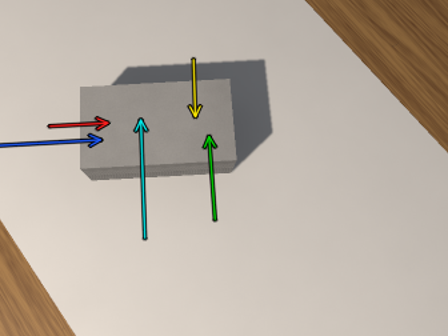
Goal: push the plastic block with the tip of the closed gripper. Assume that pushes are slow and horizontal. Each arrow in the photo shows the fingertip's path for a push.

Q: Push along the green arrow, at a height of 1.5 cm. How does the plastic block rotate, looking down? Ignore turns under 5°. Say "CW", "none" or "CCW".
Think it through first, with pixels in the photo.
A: The push goes from (215, 219) to (209, 136).
In the photo, it goes mostly up.
The center of mass is at (158, 131).
The push's line passes right of the center of mass.
Pushing up, right of the center of mass, turns it counterclockwise.
Answer: CCW
